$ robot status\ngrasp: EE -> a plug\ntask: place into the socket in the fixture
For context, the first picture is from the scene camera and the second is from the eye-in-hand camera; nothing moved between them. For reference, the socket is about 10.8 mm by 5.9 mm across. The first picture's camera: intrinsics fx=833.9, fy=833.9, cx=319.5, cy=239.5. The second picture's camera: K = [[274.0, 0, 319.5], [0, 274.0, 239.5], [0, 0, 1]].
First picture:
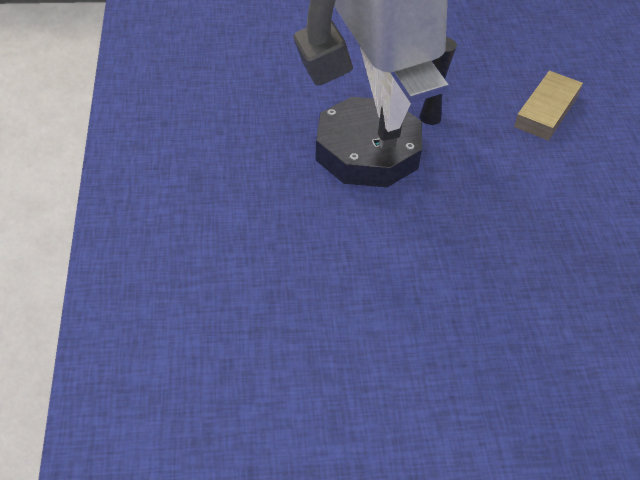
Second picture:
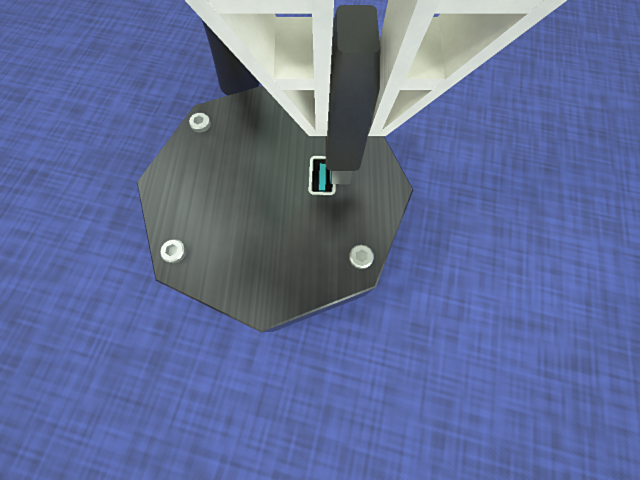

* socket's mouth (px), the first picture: x=381, y=141
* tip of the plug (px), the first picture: x=387, y=145
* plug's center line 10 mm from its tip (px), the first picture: x=389, y=134
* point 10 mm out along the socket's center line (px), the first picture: x=383, y=130
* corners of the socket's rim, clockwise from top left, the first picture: x=372, y=140, x=387, y=137, x=390, y=143, x=375, y=146
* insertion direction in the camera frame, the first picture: [-0.04, 0.67, 0.74]
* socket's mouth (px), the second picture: x=322, y=175
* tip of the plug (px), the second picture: x=339, y=168
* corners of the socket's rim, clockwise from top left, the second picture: x=312, y=158, x=333, y=158, x=332, y=192, x=311, y=192
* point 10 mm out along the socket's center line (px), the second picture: x=322, y=153
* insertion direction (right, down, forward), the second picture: [0.00, 0.31, 0.95]
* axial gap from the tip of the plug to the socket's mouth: 0 mm
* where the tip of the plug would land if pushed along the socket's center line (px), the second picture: x=339, y=168
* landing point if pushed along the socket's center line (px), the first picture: x=387, y=145

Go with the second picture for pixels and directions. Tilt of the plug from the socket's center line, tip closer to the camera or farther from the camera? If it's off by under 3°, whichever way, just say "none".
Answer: none

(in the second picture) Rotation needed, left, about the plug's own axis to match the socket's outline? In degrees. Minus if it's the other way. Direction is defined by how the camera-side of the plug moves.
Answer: 2

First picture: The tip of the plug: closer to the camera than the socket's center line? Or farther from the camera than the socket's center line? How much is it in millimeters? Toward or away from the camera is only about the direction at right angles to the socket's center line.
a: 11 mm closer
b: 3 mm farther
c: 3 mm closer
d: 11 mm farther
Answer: c
